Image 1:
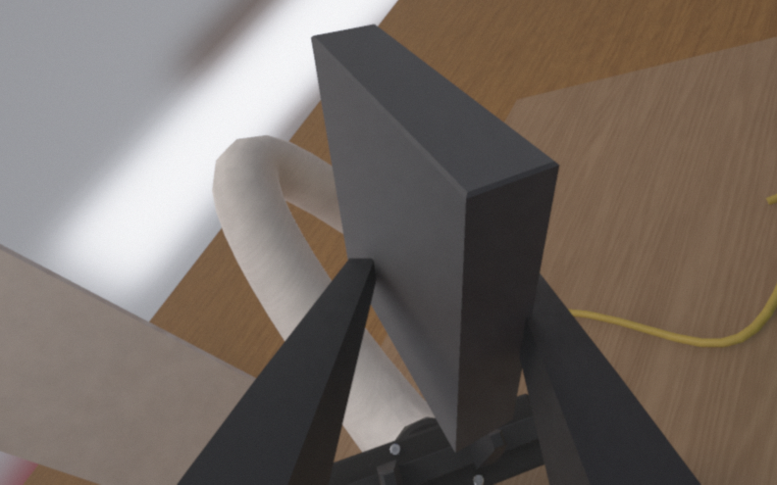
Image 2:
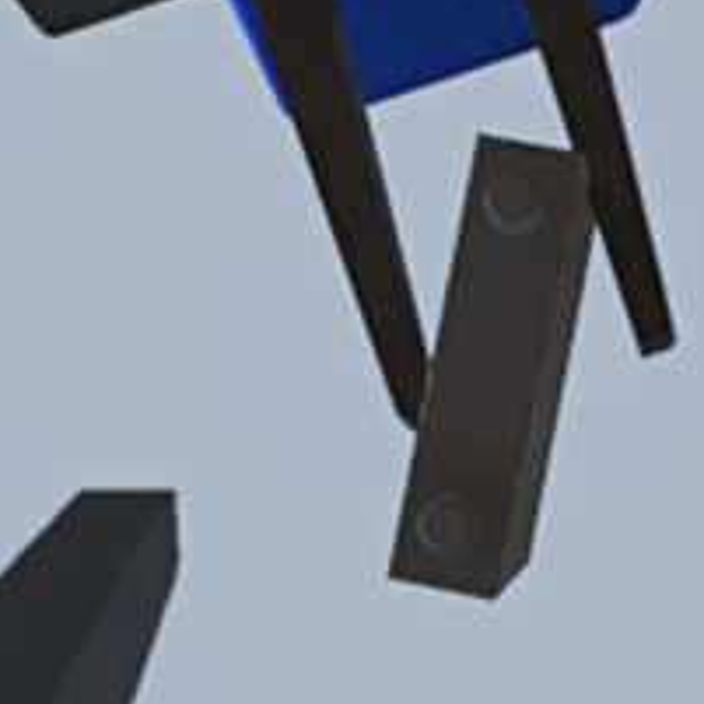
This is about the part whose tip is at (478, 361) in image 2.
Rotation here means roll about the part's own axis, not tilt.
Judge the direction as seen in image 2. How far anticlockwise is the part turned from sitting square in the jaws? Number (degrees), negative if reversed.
-29

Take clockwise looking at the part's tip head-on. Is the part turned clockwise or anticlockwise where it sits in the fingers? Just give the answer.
clockwise

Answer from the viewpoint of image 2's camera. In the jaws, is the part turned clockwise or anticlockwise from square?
clockwise

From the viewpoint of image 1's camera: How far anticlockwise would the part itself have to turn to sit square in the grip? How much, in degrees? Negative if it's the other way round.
-29
